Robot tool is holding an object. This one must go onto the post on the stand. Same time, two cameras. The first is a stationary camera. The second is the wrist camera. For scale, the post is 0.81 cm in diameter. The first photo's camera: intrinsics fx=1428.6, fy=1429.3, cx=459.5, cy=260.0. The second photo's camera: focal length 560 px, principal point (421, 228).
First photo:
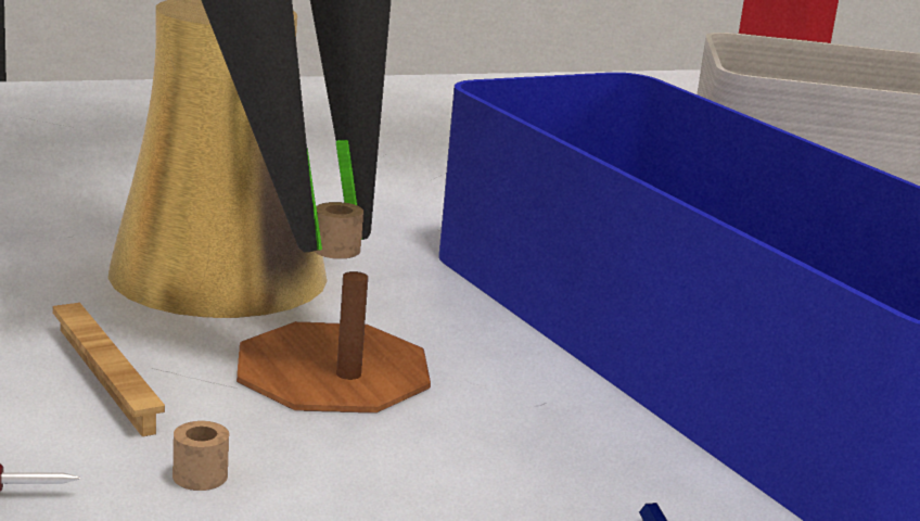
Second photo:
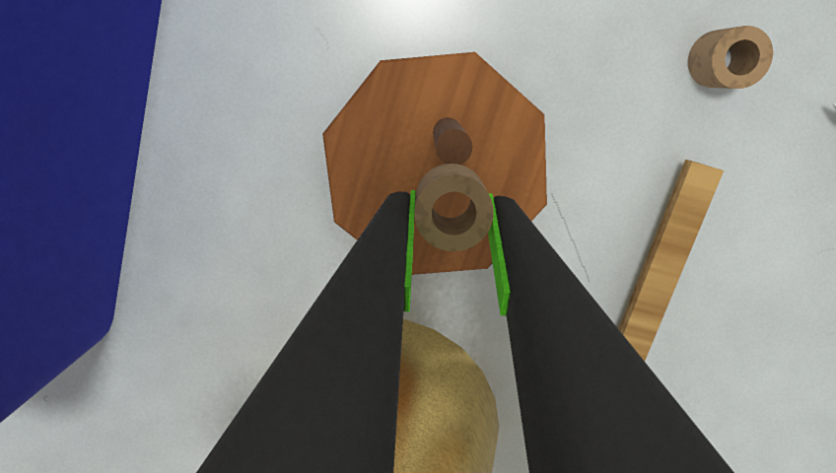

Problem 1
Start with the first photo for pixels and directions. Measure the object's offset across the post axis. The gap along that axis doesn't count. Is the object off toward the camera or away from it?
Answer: away

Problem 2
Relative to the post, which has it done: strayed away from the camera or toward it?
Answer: away

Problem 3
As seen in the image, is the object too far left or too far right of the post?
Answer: Too far left

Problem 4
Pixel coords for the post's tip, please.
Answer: (355, 276)

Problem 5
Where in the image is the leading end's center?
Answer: (336, 250)

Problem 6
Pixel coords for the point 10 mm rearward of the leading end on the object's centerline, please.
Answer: (338, 220)

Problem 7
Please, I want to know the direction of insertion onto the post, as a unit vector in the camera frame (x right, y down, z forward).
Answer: [-0.09, 0.93, 0.36]

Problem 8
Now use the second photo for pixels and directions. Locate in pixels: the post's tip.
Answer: (454, 147)

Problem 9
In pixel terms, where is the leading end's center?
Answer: (450, 198)

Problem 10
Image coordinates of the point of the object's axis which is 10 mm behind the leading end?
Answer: (453, 209)

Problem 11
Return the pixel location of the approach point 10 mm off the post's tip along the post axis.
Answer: (456, 153)

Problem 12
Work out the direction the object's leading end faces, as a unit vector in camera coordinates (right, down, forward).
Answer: [0.00, -0.26, 0.96]

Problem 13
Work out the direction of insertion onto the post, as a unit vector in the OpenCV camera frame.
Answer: [0.00, -0.26, 0.96]

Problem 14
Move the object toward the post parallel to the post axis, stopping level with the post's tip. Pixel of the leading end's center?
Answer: (449, 193)

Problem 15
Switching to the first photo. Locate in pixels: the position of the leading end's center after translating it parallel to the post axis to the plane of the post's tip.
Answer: (335, 265)

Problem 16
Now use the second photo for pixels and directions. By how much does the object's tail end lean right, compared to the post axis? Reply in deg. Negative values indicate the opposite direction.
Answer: 0
